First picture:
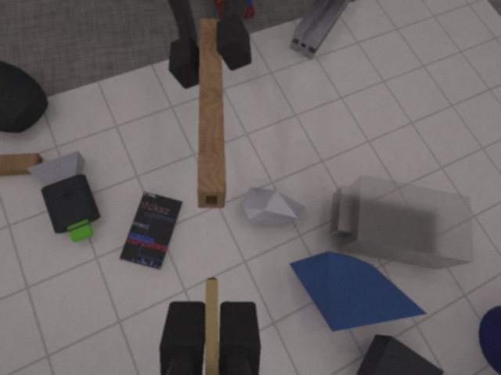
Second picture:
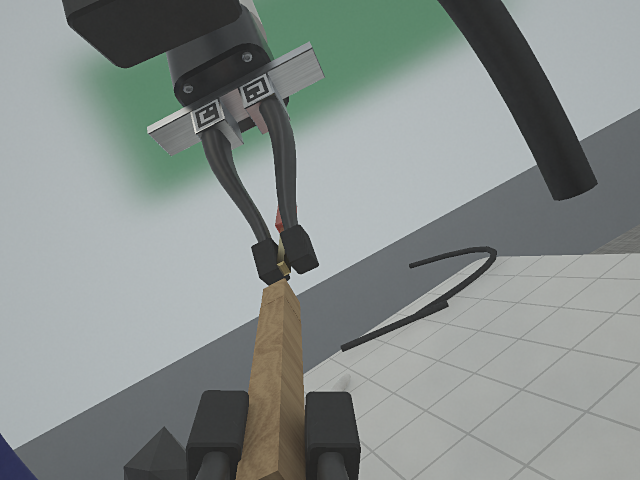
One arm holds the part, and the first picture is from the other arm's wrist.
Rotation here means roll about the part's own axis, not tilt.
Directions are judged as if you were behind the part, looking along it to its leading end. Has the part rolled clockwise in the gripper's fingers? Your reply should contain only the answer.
No

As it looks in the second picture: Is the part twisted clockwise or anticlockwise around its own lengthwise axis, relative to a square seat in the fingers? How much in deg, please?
Anticlockwise, 31 degrees

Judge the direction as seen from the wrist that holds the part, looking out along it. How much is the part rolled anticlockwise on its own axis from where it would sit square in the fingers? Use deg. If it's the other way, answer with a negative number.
+31
